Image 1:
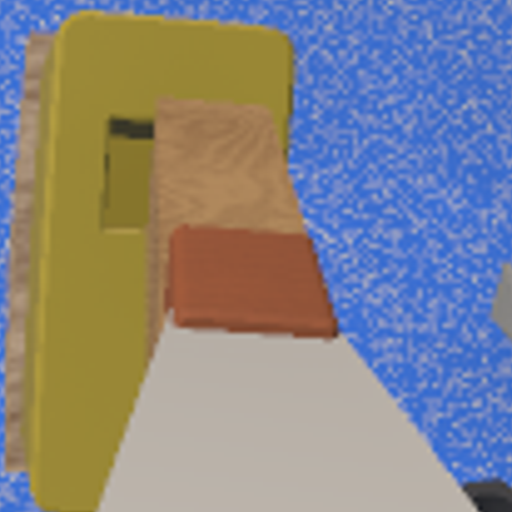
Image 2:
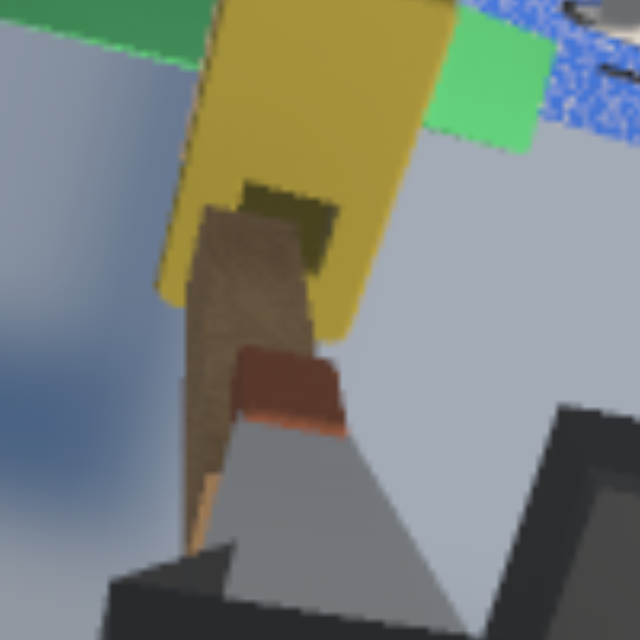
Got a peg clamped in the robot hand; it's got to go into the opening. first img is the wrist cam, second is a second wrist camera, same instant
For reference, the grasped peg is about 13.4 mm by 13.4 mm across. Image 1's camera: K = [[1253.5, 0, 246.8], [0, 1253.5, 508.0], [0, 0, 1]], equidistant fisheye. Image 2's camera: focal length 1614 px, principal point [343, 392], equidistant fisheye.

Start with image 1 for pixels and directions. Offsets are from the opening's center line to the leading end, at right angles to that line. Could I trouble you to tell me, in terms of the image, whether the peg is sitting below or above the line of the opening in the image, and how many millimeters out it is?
Above, 2.7 mm
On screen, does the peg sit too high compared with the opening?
Yes
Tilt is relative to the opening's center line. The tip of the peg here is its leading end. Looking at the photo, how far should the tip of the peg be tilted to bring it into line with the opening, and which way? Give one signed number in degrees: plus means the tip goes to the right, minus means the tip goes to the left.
-7°
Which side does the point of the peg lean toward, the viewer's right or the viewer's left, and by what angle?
The viewer's right, 7°
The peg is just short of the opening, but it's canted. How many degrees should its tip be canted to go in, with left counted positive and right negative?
+7°
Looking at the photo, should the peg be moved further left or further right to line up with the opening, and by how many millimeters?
Further left, 4.9 mm
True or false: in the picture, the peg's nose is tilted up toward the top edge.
True
